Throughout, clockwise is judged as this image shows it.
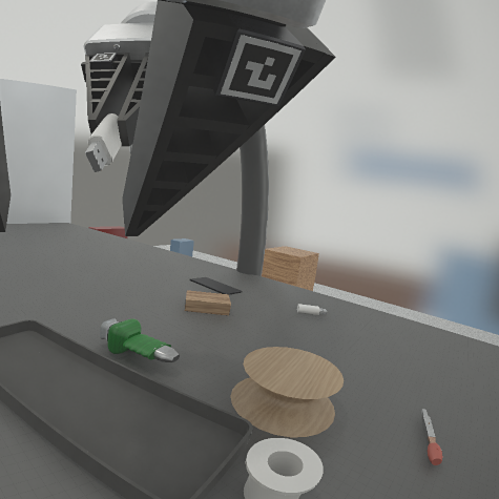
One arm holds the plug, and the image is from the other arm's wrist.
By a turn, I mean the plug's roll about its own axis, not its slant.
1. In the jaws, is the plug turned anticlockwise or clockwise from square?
Anticlockwise
